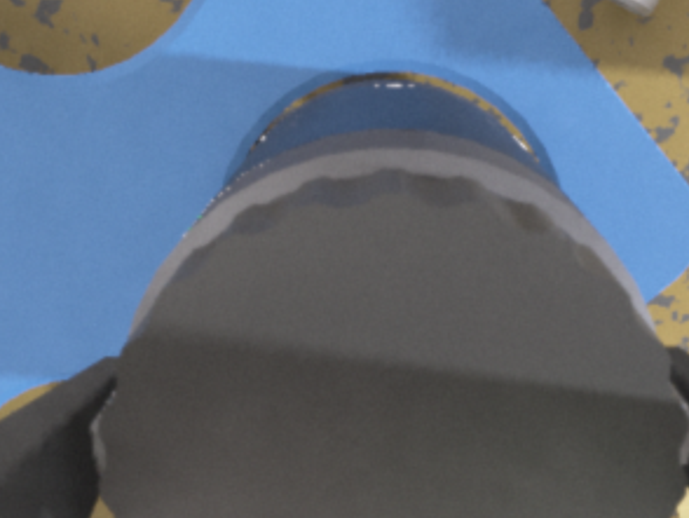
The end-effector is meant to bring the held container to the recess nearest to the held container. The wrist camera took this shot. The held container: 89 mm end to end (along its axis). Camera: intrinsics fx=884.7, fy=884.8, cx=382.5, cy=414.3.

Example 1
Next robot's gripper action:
It's lined up and straight, so push it straight in.
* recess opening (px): (390, 248)
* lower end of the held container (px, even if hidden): (388, 250)
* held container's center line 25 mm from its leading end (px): (389, 291)
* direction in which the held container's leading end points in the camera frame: [0.00, -0.44, 0.90]
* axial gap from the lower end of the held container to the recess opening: 1 mm
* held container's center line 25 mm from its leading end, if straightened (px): (389, 291)
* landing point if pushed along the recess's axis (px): (388, 248)
